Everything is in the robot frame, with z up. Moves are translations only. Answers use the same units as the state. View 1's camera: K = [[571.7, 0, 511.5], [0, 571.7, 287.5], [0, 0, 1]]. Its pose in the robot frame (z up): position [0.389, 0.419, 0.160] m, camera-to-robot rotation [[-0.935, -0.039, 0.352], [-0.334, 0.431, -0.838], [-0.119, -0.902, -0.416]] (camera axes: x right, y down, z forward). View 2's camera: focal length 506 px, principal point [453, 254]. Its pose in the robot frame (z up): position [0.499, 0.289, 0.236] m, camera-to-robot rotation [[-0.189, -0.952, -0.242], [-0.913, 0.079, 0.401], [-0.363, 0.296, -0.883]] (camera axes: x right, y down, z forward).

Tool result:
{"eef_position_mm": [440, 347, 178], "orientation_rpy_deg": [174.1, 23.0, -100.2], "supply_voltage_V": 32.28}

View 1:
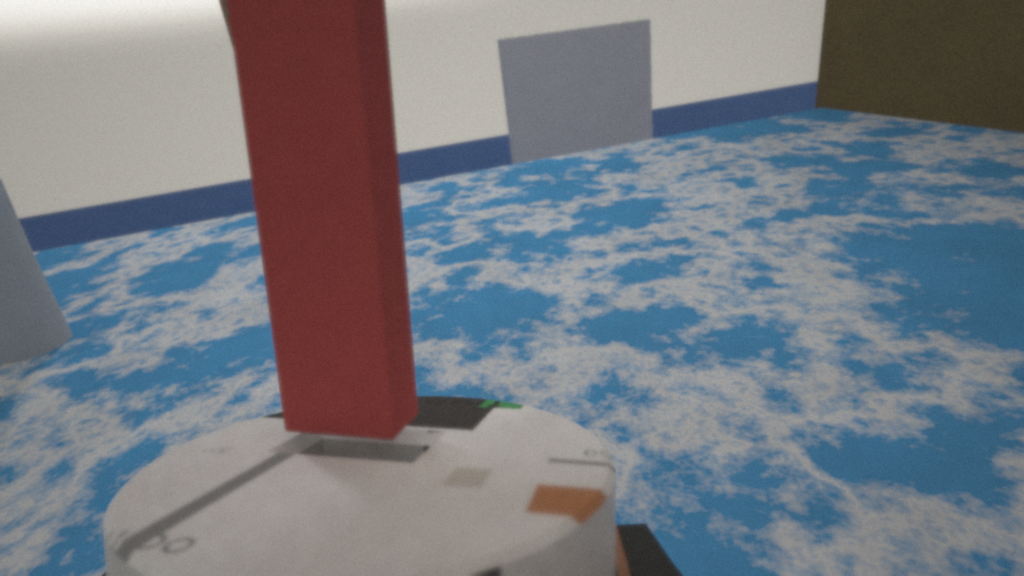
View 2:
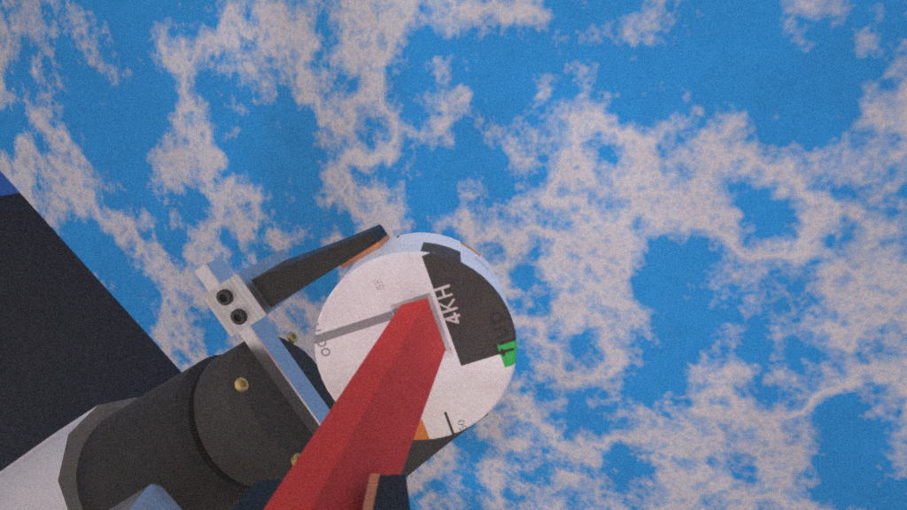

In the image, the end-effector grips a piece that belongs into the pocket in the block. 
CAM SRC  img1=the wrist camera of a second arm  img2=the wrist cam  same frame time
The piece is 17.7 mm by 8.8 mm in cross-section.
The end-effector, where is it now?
[440, 347, 178]

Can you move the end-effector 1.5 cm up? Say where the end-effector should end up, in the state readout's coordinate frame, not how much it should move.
[440, 347, 193]

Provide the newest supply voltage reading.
32.28 V
